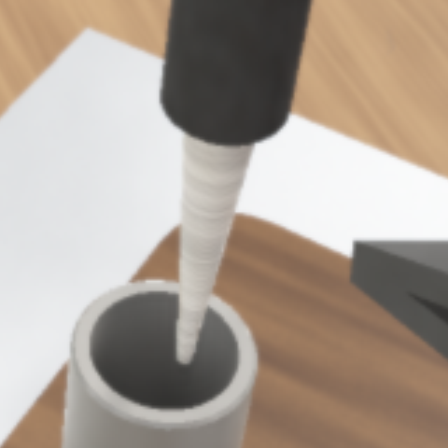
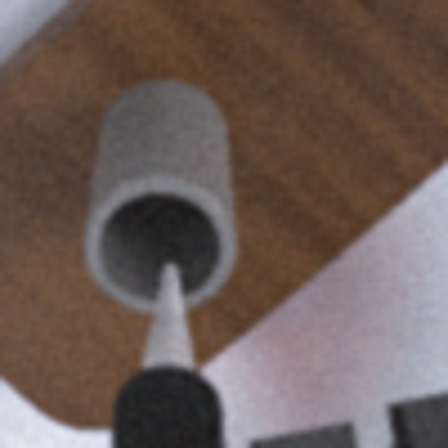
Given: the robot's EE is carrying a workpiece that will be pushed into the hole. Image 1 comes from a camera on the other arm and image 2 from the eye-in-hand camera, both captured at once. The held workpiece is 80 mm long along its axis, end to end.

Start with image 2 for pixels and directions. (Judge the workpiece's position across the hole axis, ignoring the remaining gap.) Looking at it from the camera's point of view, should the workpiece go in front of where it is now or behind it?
front
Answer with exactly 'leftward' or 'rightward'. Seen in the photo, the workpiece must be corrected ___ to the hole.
leftward
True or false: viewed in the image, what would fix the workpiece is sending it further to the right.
False
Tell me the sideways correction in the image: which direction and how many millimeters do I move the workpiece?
Left, 1 mm
